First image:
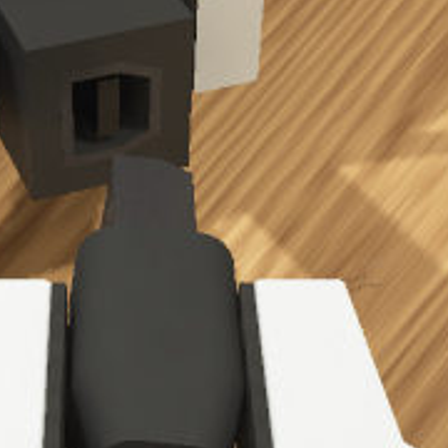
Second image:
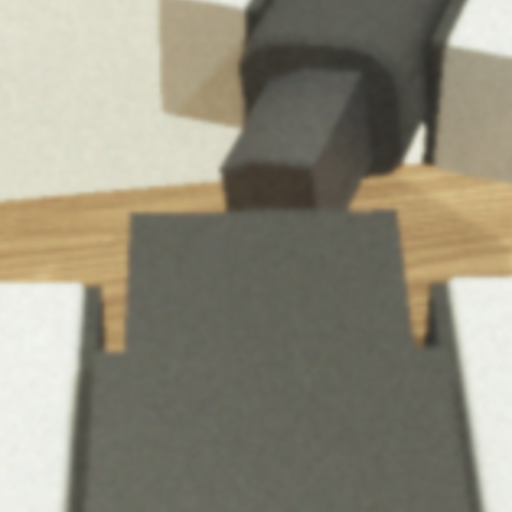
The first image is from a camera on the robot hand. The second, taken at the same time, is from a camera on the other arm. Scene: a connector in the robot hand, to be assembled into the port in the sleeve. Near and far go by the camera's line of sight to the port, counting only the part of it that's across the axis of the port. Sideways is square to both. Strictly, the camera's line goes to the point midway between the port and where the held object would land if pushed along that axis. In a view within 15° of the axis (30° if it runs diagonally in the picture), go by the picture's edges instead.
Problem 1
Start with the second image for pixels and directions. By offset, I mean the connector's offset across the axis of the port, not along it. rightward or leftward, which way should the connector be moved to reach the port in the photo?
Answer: leftward

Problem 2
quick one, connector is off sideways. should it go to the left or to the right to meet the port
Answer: to the left

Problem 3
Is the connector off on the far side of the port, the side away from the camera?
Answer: Yes

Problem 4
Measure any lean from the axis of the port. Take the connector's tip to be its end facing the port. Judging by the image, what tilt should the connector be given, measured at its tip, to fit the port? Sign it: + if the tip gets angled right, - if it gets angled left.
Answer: 20.0°
